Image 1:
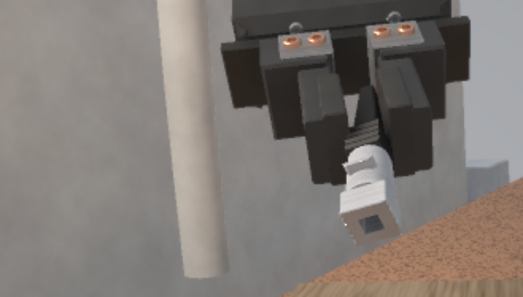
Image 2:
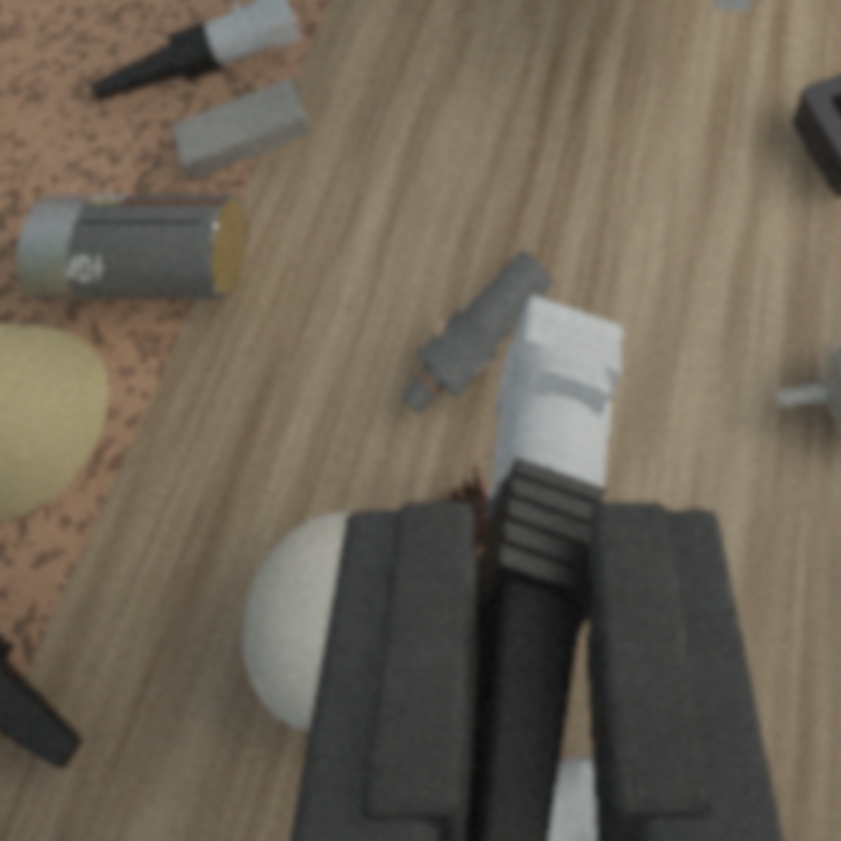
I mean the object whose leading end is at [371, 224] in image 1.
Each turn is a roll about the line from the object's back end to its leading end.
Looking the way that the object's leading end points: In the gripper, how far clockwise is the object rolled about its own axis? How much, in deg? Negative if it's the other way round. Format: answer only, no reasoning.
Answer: 17

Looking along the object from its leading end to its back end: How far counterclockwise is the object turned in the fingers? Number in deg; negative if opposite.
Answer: 17

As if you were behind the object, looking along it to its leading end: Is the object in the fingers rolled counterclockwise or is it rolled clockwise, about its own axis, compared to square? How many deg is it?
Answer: clockwise, 17°
